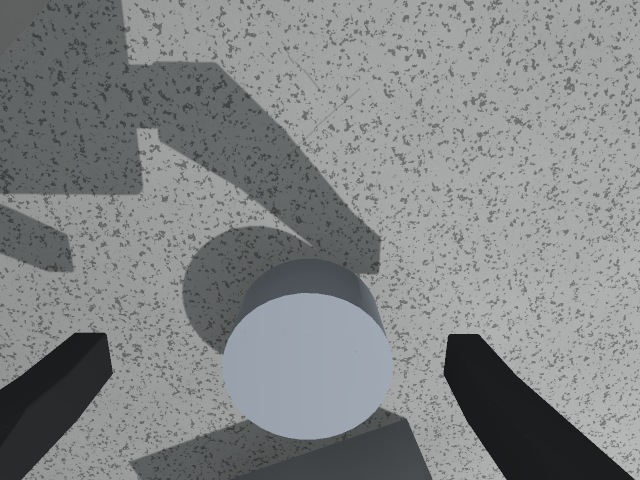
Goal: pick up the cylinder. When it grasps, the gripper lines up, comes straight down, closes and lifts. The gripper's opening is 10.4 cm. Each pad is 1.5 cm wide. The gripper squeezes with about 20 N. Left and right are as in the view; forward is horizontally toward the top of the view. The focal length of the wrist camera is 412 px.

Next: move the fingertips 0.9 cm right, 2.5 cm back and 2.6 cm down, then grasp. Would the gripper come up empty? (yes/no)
no

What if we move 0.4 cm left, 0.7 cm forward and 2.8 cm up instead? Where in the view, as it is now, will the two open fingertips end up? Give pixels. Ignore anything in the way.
(31, 397) and (467, 397)
